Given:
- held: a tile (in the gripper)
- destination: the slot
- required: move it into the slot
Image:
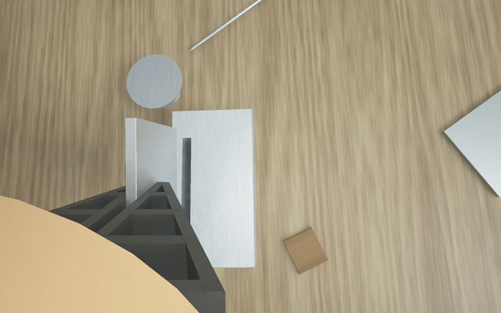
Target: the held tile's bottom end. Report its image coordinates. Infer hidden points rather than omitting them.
(173, 180)

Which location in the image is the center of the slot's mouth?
(186, 183)

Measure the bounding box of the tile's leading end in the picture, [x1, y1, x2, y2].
[169, 128, 177, 232]

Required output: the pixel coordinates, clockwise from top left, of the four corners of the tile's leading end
(169, 128), (176, 128), (177, 232), (170, 232)

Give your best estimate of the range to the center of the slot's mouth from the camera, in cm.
17.8 cm

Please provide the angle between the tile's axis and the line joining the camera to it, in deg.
14 degrees

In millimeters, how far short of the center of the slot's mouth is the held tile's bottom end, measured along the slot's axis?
Hard to tell when looking along the axis: about 15 to 34 mm. A look from the side would help.

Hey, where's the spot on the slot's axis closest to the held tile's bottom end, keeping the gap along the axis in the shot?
(173, 180)

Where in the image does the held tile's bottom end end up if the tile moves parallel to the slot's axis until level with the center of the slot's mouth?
(185, 183)

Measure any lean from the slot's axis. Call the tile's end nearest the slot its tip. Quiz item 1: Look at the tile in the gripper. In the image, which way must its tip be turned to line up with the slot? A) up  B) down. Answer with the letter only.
B

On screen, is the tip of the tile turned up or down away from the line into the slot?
up

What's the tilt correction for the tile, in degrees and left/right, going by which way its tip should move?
3° right

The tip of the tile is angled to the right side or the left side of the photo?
It is angled to the left side.

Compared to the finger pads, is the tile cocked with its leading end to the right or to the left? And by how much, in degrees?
0 degrees

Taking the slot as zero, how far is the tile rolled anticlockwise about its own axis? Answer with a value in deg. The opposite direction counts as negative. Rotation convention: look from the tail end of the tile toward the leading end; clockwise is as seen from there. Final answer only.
-1
